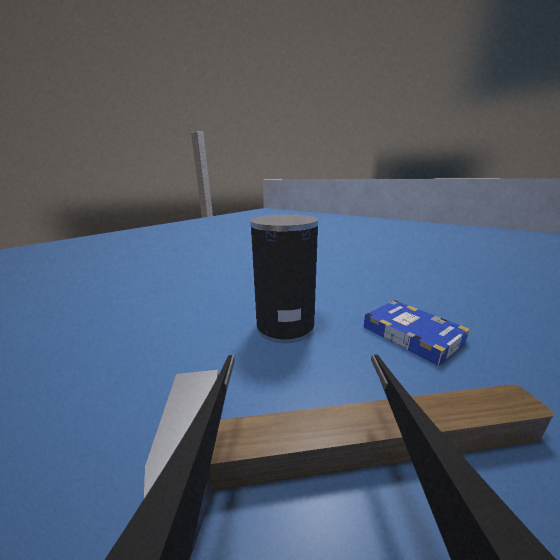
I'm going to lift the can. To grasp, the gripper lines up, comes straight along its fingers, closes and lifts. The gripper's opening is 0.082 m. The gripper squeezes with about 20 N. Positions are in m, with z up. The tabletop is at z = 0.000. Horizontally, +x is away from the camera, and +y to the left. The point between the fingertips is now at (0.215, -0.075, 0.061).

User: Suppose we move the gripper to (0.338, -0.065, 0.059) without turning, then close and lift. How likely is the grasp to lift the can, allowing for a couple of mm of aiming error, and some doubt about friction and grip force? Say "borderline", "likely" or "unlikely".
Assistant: likely
